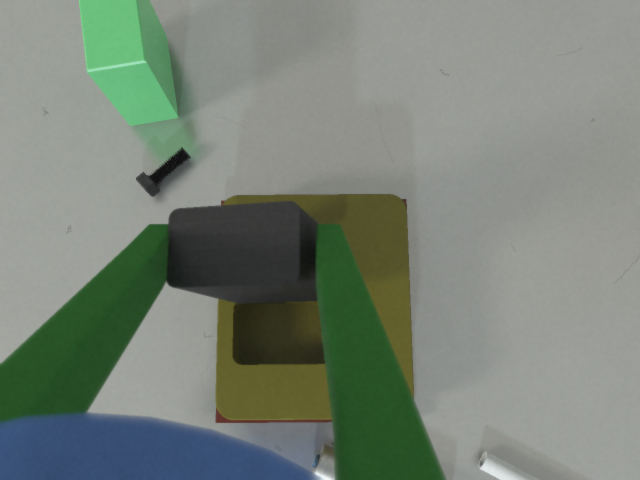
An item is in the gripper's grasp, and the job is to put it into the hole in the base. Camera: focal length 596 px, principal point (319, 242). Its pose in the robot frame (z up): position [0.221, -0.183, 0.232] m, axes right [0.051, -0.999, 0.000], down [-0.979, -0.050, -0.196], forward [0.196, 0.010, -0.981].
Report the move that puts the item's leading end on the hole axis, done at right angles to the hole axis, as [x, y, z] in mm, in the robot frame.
[-19.9, -2.2, 0.0]
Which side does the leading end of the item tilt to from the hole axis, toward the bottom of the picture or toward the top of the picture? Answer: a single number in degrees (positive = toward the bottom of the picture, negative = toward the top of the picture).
0
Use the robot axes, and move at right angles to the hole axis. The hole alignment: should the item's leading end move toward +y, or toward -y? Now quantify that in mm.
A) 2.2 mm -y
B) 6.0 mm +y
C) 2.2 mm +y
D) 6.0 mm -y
A
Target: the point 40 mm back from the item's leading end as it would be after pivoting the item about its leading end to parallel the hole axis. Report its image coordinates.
(274, 247)
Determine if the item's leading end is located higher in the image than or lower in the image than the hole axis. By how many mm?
Higher, 20.0 mm
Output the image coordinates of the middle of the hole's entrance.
(287, 331)
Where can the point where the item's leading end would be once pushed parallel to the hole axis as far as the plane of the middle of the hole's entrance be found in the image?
(284, 274)
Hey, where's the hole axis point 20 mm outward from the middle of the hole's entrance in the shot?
(284, 328)
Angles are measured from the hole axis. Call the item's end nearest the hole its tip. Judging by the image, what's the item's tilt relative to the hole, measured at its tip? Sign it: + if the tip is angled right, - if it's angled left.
14°
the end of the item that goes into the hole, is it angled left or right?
right
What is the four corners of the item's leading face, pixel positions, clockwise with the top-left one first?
(231, 240), (337, 234), (337, 300), (230, 303)
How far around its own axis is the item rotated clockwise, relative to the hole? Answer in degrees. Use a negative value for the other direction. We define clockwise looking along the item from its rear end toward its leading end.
0
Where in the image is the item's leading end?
(283, 269)
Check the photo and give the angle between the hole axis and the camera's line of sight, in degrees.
4 degrees
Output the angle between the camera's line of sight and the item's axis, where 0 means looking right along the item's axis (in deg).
20 degrees
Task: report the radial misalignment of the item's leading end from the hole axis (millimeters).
20.0 mm
